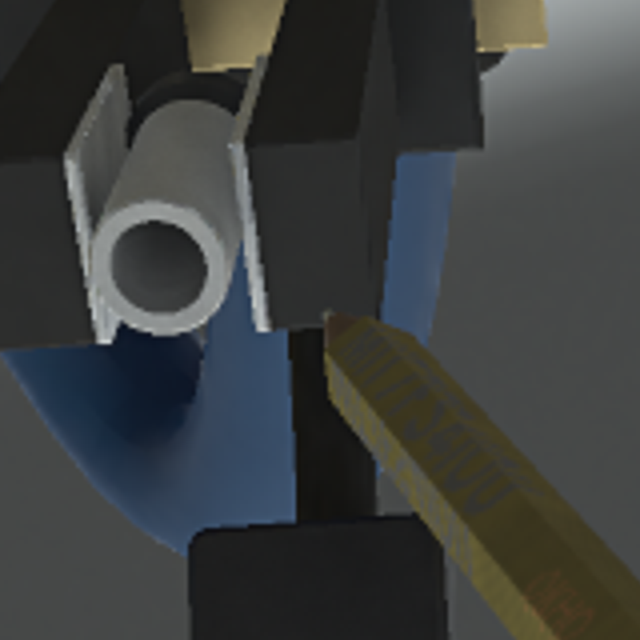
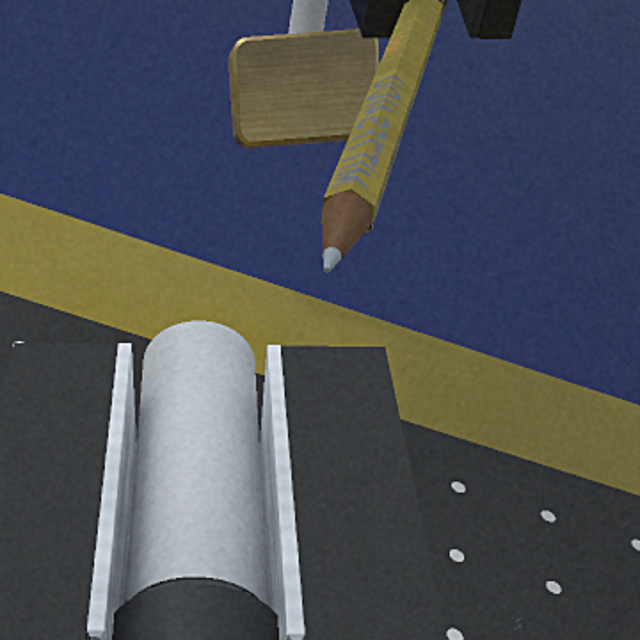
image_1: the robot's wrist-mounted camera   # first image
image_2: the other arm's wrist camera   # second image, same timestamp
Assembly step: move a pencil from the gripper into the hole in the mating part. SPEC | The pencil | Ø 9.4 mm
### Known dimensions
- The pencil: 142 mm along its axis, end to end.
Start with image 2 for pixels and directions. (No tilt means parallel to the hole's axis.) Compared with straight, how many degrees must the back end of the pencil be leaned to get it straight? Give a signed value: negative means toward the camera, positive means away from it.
-3°
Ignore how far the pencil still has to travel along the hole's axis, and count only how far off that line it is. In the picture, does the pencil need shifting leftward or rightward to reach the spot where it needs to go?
It needs shifting leftward.
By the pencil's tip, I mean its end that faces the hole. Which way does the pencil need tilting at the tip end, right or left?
Right
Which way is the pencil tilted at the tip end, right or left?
Left
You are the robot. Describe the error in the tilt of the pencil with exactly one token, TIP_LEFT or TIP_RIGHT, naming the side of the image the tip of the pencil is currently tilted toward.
TIP_LEFT
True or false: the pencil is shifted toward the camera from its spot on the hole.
False
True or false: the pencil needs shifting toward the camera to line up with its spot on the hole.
True
